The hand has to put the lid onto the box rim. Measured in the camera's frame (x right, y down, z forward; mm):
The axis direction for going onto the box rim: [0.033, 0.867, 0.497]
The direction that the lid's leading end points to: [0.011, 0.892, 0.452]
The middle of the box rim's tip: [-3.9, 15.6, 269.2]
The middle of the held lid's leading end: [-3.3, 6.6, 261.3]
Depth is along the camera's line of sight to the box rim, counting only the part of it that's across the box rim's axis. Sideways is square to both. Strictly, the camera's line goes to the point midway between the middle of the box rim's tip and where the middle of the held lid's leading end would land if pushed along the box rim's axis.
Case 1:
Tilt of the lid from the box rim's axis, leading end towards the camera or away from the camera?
towards
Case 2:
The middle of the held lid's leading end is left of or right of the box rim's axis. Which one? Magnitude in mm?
0.9 mm right
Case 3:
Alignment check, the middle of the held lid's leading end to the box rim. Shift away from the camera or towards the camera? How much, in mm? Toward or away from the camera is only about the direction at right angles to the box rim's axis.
2.4 mm away
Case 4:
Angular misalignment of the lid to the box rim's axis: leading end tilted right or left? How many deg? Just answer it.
1° left
